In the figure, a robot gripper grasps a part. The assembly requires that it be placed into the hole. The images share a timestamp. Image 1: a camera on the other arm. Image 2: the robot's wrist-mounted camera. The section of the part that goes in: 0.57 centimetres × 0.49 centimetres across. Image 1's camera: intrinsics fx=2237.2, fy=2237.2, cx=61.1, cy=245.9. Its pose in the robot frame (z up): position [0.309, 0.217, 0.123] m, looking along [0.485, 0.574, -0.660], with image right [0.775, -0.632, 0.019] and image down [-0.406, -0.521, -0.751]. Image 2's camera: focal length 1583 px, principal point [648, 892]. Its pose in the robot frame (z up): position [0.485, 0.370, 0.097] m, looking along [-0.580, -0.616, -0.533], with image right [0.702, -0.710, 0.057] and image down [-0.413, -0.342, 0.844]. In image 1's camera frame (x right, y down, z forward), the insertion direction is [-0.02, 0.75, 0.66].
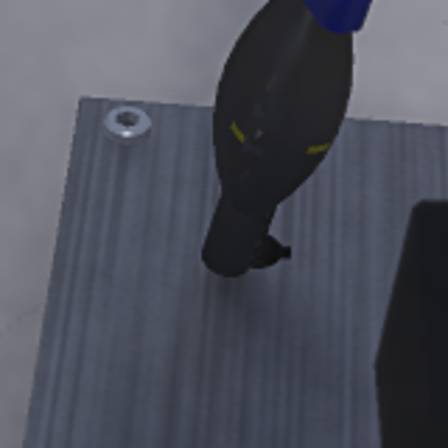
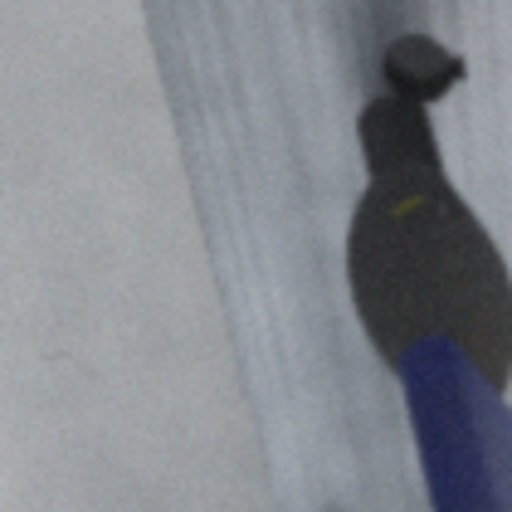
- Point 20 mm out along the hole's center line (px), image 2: [413, 235]

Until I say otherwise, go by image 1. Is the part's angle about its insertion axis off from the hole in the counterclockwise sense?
Yes.

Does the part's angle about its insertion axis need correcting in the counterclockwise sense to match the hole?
No.
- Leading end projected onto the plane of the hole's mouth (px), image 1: [224, 270]

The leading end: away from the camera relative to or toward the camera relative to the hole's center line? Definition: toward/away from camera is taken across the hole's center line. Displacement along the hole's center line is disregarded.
Toward

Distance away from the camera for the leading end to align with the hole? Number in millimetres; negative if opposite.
3.5
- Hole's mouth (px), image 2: [419, 70]
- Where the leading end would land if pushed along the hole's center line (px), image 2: [388, 114]
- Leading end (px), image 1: [225, 260]
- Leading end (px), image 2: [387, 125]
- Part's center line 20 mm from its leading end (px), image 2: [431, 286]
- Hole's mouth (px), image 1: [254, 249]
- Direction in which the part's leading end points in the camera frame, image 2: [-0.24, -0.82, 0.52]

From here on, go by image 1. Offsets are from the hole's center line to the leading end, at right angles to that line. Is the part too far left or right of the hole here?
left

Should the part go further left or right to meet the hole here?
right

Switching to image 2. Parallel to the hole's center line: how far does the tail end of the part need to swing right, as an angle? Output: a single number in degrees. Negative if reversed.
-10

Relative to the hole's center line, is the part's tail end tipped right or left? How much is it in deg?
Right, 10°
